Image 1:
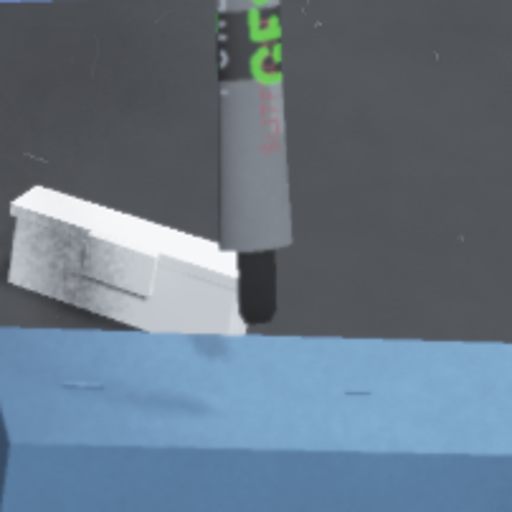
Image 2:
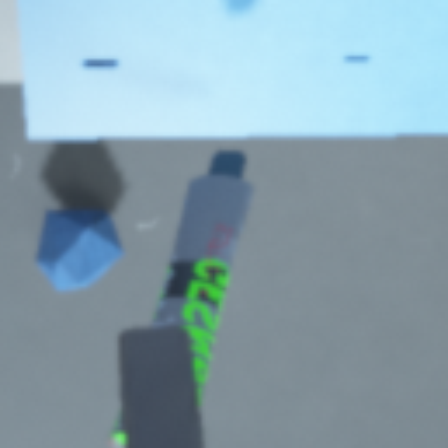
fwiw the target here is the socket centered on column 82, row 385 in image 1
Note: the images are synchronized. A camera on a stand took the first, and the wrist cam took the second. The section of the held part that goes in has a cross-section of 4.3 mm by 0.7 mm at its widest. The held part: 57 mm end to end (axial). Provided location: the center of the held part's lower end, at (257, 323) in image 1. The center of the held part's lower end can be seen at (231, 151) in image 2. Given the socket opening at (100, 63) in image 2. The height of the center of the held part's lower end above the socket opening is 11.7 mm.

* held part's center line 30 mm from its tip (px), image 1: (248, 48)
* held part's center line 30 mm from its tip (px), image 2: (194, 286)
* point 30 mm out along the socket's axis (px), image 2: (90, 221)
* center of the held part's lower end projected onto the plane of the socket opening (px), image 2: (229, 93)
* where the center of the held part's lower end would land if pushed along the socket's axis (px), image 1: (238, 414)

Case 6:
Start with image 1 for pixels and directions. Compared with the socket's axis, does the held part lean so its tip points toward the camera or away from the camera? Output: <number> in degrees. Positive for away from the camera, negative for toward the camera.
-8

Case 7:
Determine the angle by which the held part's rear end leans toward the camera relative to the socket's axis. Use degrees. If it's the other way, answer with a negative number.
-8

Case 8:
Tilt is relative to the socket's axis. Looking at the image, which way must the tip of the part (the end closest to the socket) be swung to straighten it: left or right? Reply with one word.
left

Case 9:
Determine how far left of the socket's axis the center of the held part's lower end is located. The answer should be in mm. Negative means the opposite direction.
-17.7

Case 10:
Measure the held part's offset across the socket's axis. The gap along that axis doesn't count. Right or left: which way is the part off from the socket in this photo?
It's off to the right.

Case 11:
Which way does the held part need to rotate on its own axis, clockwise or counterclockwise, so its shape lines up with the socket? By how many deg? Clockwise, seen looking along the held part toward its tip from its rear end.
Unclear from this view: probably between 13° clockwise and 17° counterclockwise. A closer look or another angle would help.

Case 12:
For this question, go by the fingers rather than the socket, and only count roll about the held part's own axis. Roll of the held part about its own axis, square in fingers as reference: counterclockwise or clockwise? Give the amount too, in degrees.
Can't tell exactly from this view: probably between 8° clockwise and 22° counterclockwise. A closer look or another angle would help.

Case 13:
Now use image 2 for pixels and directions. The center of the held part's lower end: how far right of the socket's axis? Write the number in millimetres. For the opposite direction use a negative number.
16.9

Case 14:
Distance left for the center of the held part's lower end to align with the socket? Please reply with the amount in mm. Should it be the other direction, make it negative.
16.9

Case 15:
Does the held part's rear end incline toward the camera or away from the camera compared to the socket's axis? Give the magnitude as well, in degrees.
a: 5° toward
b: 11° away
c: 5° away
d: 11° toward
d

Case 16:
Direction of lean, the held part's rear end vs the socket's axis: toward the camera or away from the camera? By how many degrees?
toward, 11°
